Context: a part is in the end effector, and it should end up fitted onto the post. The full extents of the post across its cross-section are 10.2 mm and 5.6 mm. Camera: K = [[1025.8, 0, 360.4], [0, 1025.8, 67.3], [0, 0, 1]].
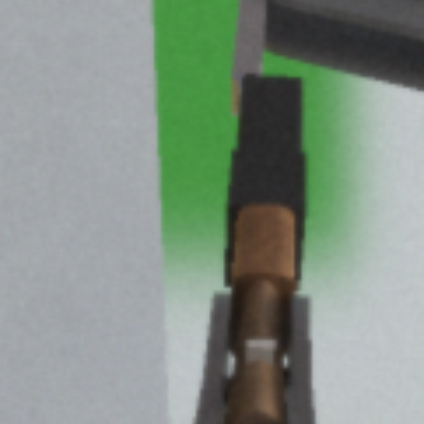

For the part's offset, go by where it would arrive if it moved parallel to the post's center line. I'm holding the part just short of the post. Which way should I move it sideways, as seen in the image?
Left.
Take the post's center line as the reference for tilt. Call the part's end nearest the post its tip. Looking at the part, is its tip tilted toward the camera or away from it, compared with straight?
away
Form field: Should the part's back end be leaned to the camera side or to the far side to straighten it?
The back end should be leaned 6° to the far side.
